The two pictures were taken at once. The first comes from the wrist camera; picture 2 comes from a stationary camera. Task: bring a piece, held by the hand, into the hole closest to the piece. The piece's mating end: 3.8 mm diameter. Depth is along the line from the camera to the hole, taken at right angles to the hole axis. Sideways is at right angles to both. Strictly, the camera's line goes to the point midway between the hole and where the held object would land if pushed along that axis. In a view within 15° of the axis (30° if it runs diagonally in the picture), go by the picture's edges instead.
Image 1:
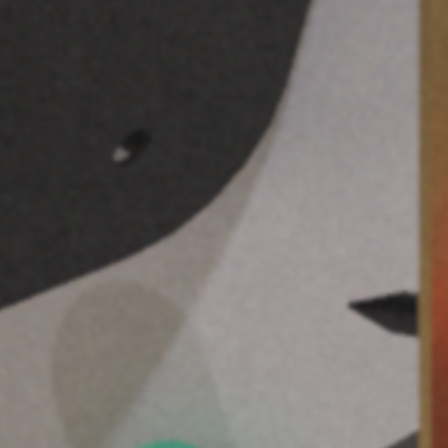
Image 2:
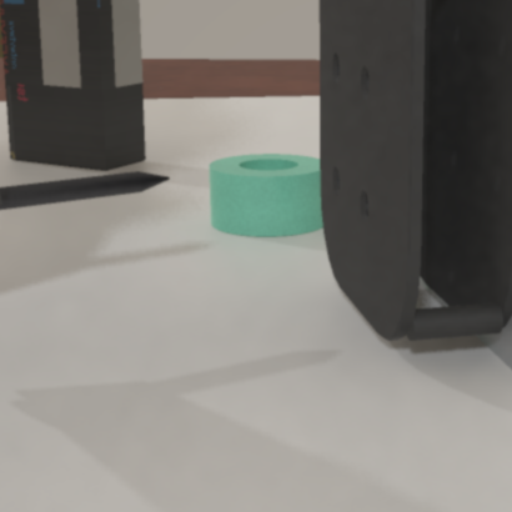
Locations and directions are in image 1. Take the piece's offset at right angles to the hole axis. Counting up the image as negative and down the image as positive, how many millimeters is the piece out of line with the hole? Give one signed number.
+2.9 mm
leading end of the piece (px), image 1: (349, 305)
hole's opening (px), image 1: (138, 149)
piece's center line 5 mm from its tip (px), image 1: (392, 311)
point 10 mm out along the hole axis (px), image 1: (209, 188)
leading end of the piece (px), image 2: (169, 178)
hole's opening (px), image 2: (336, 181)
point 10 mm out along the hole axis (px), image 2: (282, 183)
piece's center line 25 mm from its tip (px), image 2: (32, 194)
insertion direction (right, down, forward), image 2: [0.96, -0.06, 0.27]
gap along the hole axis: 30.3 mm
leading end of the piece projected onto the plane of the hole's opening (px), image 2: (332, 170)
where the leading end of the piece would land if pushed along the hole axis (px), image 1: (120, 175)
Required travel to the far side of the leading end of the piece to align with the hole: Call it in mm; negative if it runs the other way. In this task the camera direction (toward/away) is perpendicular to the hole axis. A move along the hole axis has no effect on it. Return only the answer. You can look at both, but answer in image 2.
-2.3
